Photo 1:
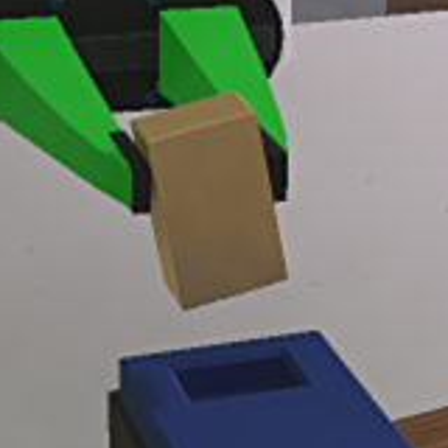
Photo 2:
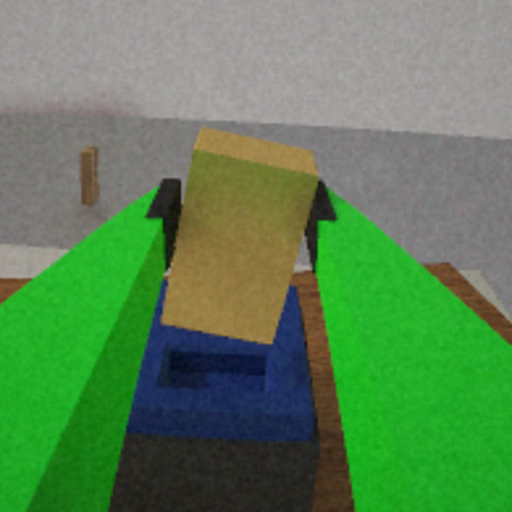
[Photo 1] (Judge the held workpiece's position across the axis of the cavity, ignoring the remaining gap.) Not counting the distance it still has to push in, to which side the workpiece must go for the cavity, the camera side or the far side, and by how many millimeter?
To the camera side, 8 mm.
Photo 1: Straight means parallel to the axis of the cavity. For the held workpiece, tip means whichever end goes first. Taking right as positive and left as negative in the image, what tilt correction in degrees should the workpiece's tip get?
-10°
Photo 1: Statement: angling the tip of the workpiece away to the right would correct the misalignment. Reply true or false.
false
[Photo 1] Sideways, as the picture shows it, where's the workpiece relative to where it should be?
Too far left
